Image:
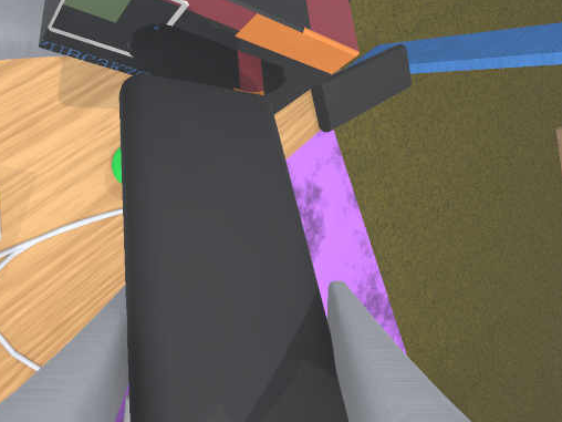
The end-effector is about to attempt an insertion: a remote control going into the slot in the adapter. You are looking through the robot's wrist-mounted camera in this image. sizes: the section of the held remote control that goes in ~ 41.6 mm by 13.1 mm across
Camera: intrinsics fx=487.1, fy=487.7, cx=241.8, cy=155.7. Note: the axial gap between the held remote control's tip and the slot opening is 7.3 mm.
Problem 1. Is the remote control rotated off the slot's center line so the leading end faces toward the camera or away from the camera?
Away
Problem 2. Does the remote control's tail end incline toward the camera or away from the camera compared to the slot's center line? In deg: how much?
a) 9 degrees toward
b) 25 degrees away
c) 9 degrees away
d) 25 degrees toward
a
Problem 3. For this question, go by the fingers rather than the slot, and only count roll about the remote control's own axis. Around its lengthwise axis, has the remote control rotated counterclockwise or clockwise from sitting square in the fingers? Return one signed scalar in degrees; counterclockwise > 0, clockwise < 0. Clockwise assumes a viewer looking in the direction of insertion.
-26
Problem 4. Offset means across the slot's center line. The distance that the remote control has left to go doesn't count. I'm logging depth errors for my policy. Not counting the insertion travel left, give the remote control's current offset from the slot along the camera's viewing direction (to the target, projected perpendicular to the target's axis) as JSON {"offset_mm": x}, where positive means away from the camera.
{"offset_mm": 6.4}
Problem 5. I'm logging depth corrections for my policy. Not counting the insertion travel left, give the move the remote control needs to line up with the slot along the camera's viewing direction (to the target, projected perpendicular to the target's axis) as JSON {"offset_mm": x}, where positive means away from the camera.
{"offset_mm": -6.4}
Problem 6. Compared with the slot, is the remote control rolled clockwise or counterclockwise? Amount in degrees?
Counterclockwise, 9 degrees
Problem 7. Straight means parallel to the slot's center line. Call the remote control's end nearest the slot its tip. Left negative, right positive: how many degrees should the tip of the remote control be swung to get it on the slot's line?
5°
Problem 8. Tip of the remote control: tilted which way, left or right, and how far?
5° to the left
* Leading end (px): [198, 101]
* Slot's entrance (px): [212, 64]
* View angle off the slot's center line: 54 degrees
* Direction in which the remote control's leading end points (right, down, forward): [-0.16, -0.82, 0.55]
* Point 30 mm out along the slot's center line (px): [216, 169]
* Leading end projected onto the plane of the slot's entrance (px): [198, 78]
